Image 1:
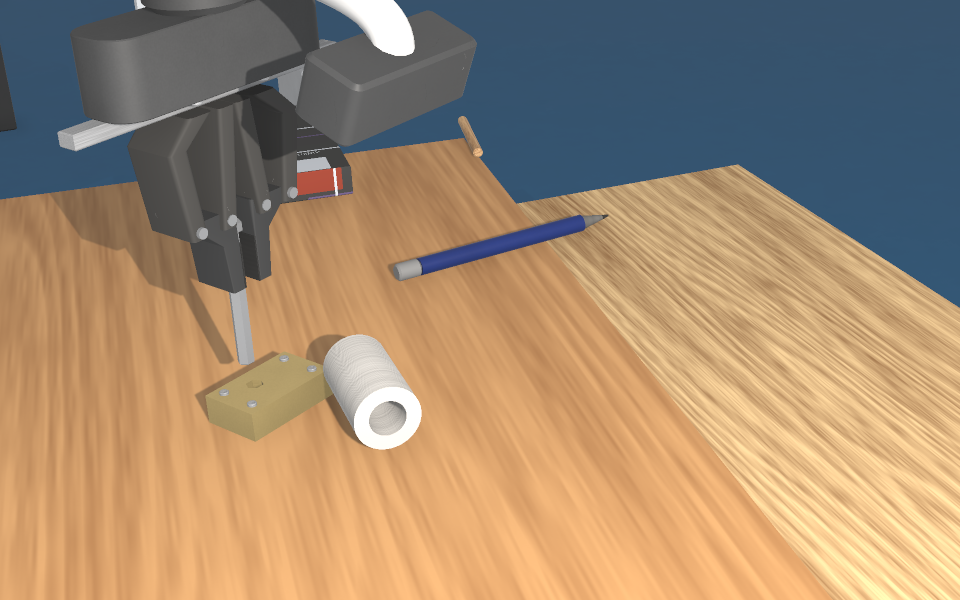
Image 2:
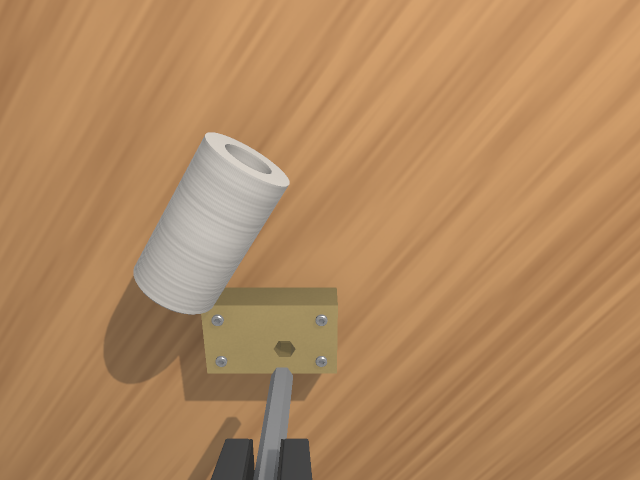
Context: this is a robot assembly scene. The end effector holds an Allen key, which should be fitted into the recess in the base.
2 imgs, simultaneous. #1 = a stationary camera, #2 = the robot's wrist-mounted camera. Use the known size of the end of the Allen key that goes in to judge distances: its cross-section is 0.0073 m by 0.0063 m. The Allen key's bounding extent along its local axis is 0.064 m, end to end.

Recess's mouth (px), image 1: [254, 384]
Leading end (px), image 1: [246, 361]
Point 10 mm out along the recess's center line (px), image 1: [251, 363]
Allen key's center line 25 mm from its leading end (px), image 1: [239, 307]
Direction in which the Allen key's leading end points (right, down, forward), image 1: [0.04, 0.90, 0.43]
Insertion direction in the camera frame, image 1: [0.04, 0.90, 0.44]
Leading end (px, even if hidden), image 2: [282, 374]
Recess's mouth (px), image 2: [284, 349]
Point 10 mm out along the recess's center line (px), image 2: [282, 366]
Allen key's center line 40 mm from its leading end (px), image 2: [268, 475]
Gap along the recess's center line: 9.5 mm
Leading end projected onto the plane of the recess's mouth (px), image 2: [284, 357]
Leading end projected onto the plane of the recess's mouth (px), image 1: [249, 381]

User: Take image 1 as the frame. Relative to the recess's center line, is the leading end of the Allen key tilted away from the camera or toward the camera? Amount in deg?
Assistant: Toward, 1°

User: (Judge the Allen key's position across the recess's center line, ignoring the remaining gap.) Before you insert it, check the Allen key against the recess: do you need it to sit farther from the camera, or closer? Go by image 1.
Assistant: Closer

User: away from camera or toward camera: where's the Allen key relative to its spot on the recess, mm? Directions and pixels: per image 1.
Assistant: away from camera, 2.8 mm

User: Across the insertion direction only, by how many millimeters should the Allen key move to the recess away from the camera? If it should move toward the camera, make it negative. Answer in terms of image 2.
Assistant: -3.5 mm

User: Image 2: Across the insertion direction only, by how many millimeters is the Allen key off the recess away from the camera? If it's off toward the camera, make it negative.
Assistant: +3.5 mm
